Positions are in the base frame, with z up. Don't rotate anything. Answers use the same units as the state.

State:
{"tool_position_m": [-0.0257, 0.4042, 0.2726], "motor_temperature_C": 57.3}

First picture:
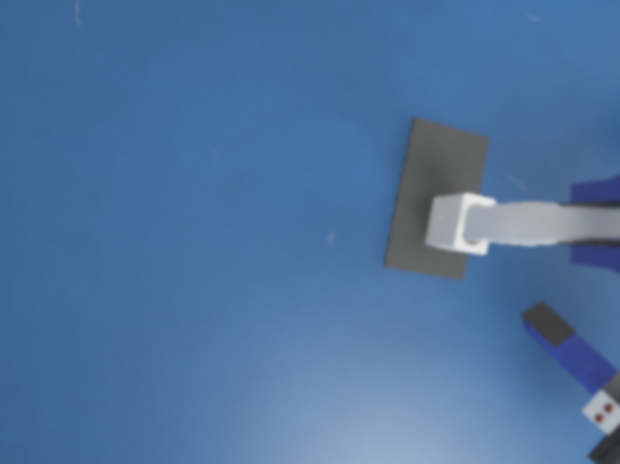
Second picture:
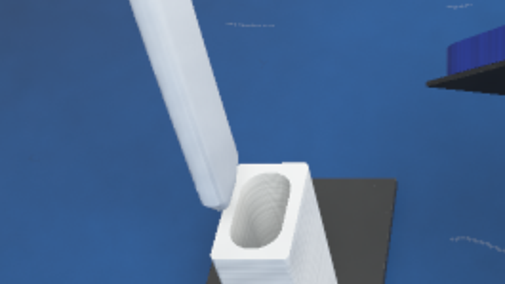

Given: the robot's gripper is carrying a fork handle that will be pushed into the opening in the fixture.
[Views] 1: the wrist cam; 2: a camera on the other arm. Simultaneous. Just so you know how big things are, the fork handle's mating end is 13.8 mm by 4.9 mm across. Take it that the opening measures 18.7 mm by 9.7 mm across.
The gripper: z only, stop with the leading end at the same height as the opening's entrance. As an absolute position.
[-0.0257, 0.4042, 0.2677]

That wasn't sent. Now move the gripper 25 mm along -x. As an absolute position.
[-0.0507, 0.4042, 0.2726]
